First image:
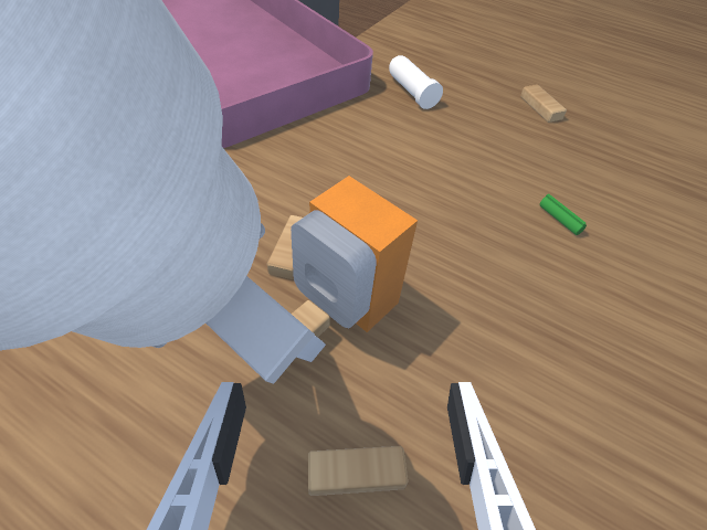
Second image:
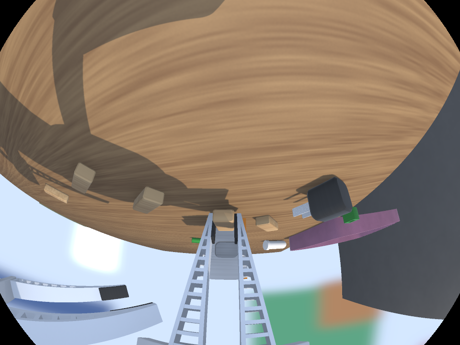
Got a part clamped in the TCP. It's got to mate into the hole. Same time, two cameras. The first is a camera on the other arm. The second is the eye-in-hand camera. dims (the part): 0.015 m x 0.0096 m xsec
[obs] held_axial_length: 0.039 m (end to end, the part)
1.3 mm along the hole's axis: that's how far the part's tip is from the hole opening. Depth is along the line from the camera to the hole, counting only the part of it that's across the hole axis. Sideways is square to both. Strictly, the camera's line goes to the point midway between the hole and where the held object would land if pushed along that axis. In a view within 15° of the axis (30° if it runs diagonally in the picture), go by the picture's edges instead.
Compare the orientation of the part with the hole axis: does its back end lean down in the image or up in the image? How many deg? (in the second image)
down, 2 deg
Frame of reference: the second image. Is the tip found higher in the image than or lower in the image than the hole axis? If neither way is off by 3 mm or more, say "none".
higher
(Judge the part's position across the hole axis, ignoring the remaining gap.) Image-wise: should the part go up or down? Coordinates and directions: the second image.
Down
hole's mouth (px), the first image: (320, 283)
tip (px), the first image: (319, 312)
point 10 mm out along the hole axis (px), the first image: (304, 296)
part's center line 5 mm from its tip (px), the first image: (312, 318)
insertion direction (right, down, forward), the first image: [0.66, -0.54, 0.51]
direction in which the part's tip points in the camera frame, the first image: [0.64, -0.54, 0.55]
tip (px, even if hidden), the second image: (225, 226)
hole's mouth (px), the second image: (226, 249)
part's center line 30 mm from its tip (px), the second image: (223, 218)
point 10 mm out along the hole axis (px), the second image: (226, 248)
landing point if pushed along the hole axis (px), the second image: (226, 226)
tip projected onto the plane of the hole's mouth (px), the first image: (321, 310)
